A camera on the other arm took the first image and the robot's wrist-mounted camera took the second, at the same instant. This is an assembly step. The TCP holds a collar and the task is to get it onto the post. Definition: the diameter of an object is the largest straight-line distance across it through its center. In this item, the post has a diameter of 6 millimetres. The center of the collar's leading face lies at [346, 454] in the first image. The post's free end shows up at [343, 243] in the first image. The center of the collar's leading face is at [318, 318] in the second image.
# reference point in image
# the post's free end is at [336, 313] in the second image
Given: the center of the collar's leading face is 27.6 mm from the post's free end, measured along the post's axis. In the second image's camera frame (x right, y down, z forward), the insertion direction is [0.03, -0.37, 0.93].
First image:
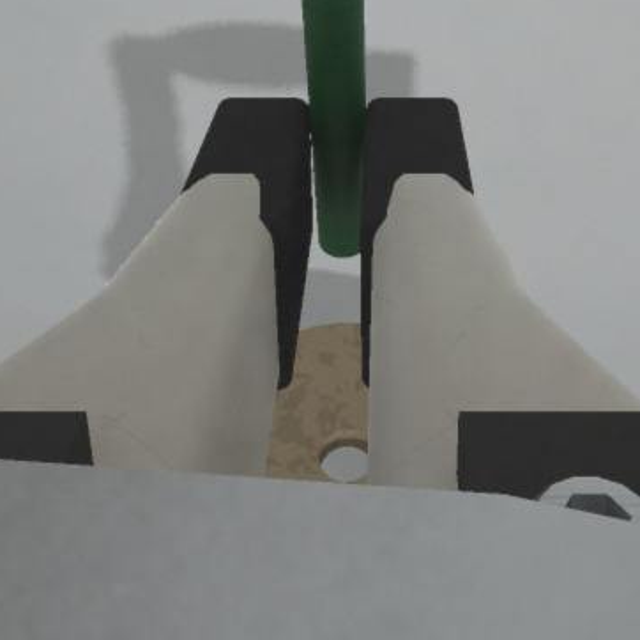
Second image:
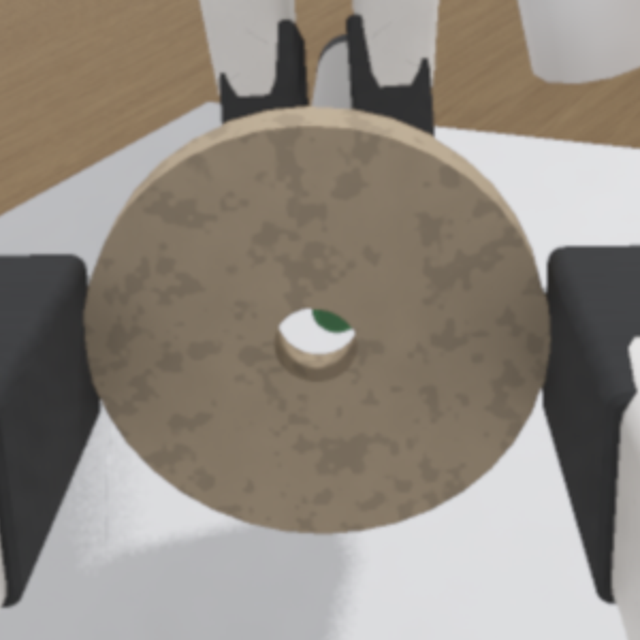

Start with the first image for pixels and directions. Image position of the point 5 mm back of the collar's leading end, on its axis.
[347, 472]
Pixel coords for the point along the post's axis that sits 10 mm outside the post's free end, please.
[345, 294]
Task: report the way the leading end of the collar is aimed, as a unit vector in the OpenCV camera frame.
[0.01, -0.69, -0.72]
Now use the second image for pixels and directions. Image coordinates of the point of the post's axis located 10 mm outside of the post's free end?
[334, 353]
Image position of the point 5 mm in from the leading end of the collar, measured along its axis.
[315, 345]
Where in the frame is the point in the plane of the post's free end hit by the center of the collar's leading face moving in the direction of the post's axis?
[327, 212]
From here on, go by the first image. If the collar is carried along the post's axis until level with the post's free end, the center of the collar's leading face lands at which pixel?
[339, 330]
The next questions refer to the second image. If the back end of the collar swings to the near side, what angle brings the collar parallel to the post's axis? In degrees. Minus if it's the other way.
3
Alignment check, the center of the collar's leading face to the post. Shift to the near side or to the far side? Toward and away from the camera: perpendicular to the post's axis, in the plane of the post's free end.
Far side
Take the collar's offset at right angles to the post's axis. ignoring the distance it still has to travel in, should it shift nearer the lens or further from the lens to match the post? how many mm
further from the lens, 12 mm
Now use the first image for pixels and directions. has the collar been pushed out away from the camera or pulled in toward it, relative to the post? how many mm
pulled in toward the camera, 13 mm
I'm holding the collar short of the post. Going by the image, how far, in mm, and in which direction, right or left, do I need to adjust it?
1 mm, right
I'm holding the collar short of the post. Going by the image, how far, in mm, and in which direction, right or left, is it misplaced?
1 mm, left
